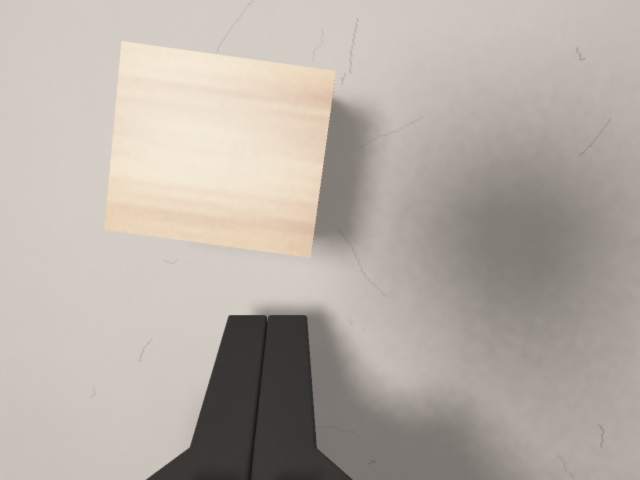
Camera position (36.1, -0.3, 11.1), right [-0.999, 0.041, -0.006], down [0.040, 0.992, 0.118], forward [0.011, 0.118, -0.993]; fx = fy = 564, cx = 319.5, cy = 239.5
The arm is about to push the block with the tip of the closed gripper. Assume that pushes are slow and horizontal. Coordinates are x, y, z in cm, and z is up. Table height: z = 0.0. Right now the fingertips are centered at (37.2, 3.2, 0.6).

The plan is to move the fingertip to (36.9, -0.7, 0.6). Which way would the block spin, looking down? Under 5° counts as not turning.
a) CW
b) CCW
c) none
b
